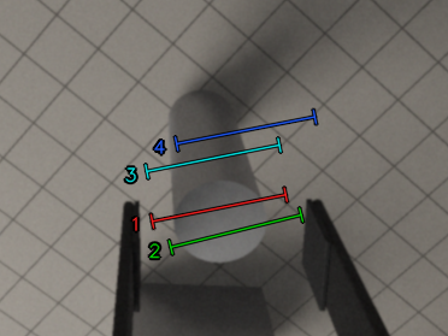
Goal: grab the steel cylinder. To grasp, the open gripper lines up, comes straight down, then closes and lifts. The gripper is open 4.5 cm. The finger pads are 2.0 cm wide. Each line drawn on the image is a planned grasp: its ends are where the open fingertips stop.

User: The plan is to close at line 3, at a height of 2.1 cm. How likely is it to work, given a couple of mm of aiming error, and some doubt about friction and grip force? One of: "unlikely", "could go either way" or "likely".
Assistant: likely
